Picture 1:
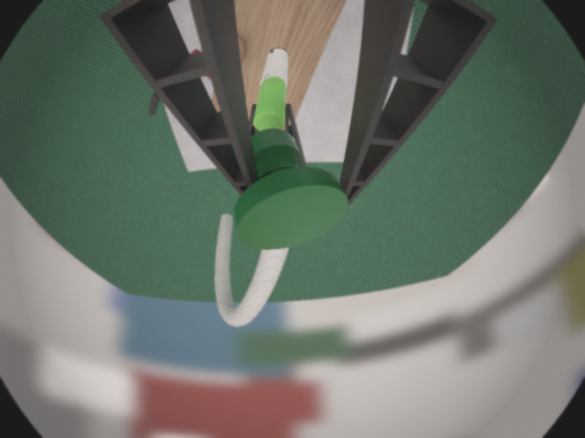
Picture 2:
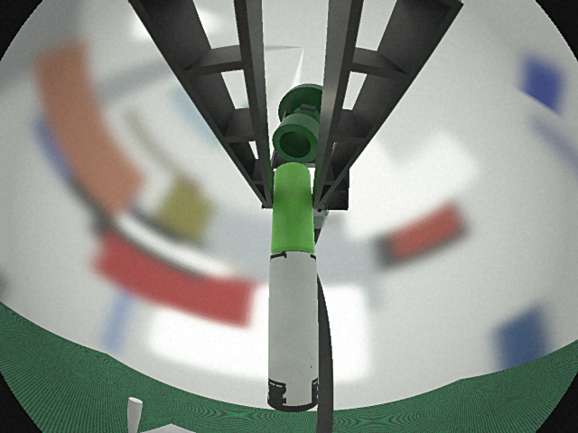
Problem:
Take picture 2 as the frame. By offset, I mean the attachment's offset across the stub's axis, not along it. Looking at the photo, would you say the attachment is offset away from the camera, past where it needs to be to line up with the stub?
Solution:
No

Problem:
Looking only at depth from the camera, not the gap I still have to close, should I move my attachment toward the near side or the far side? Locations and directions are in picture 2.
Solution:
Toward the far side.

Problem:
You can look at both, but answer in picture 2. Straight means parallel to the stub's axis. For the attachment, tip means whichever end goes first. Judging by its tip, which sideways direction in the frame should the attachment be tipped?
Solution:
Right

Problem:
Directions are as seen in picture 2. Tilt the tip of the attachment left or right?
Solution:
Right

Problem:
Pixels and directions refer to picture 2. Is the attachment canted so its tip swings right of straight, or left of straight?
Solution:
Left

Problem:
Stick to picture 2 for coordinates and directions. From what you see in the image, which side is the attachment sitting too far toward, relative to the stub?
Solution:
The right

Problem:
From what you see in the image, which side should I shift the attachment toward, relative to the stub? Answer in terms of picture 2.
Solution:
The left

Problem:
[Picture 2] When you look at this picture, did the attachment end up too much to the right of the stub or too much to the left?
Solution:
right

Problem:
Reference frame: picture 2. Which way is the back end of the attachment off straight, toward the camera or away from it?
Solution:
Away from the camera, by 8.3°.

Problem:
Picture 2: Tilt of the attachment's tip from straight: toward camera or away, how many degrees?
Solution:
Toward, 8.3°

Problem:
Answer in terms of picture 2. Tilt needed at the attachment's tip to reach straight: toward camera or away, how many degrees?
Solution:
Away, 8.3°
